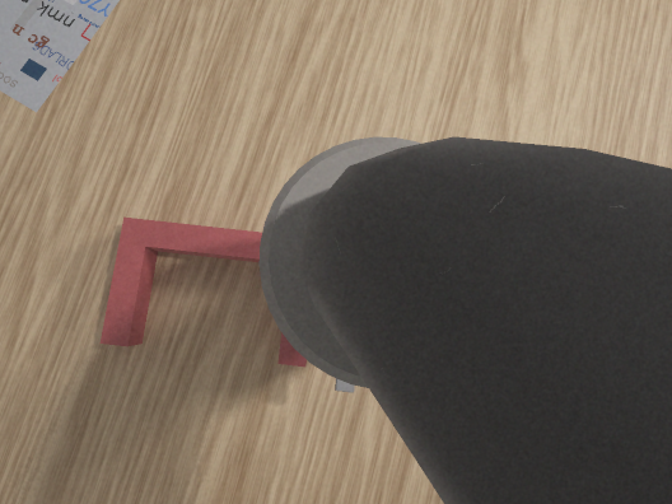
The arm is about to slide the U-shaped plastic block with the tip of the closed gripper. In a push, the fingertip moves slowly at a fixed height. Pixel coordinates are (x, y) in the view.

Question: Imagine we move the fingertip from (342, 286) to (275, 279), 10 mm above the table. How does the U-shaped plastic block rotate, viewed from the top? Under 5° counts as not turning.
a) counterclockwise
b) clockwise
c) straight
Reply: c
